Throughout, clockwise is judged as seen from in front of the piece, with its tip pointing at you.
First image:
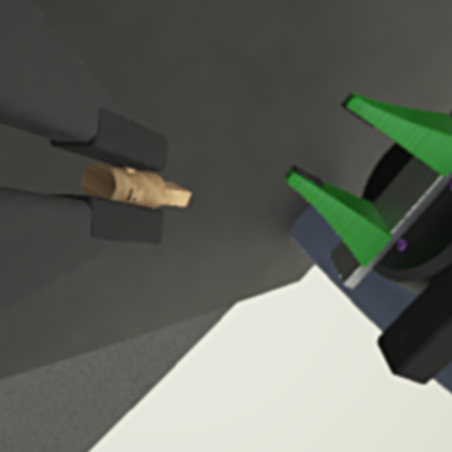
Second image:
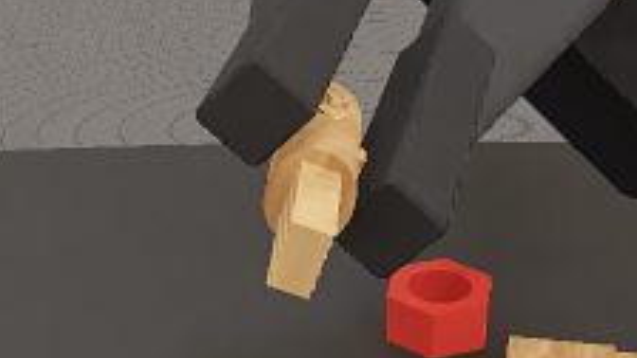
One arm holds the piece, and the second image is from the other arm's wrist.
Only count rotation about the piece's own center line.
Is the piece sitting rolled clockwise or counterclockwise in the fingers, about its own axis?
Counterclockwise
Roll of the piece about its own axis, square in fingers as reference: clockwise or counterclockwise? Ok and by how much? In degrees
Counterclockwise, 23 degrees
